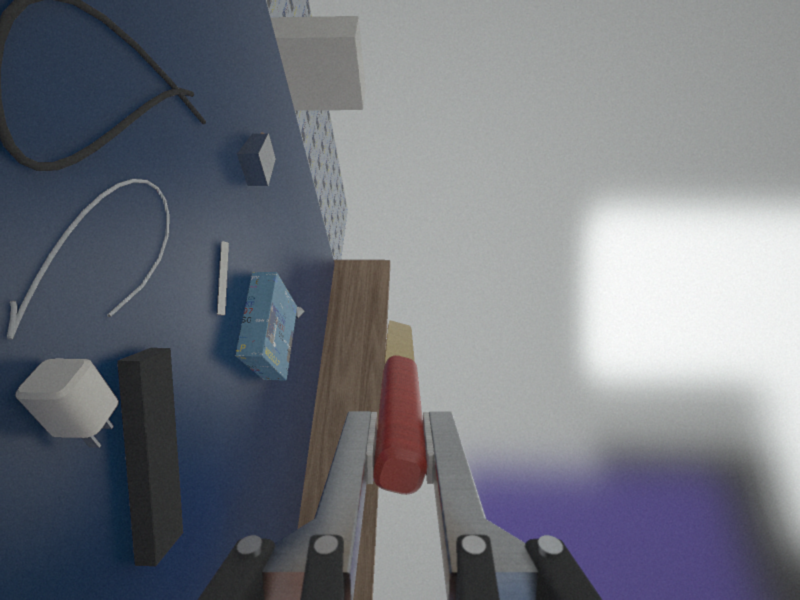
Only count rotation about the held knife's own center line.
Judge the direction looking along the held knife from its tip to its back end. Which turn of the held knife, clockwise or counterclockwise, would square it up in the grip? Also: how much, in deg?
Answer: 16° clockwise

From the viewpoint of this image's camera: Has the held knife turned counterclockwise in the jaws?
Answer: no

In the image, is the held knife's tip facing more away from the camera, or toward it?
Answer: away
